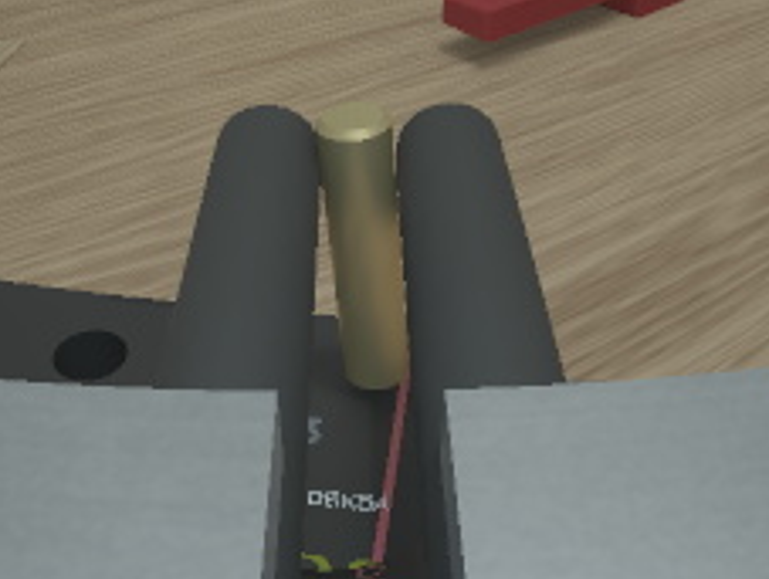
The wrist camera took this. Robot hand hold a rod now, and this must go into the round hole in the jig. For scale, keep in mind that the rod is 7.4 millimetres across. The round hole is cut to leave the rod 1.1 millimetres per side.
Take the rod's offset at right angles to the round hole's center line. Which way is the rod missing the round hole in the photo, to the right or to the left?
It's missing it to the right.

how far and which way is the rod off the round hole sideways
34 mm right

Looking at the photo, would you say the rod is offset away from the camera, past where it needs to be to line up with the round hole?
No

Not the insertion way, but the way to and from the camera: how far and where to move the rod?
11 mm farther from the camera

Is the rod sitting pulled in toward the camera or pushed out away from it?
Pulled in toward the camera, 11 mm.

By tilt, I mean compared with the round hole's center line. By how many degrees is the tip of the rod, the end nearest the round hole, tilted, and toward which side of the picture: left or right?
3° to the right

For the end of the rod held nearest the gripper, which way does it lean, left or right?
left
